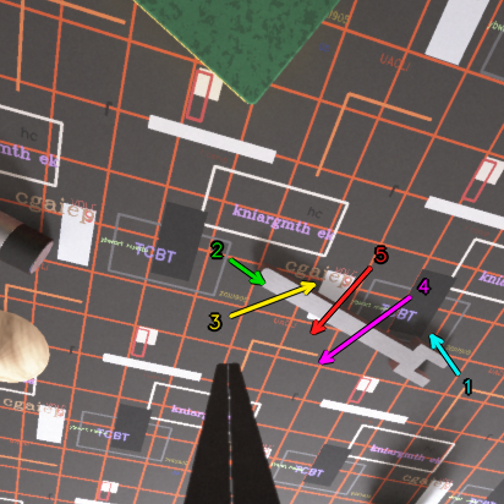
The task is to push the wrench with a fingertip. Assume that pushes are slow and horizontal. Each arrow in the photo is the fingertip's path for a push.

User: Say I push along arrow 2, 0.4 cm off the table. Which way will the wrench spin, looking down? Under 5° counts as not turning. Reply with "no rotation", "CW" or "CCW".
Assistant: no rotation
